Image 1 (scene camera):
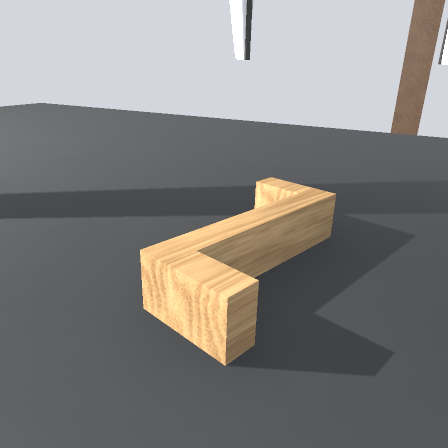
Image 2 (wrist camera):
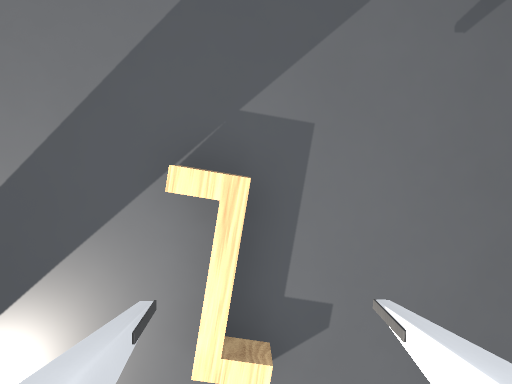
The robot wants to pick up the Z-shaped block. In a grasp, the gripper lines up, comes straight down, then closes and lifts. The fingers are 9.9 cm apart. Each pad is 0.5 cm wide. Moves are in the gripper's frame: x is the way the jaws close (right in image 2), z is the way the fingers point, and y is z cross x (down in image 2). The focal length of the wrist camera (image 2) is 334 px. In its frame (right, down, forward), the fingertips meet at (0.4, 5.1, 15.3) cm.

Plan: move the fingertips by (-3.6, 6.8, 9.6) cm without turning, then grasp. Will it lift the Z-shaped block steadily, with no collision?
Yes
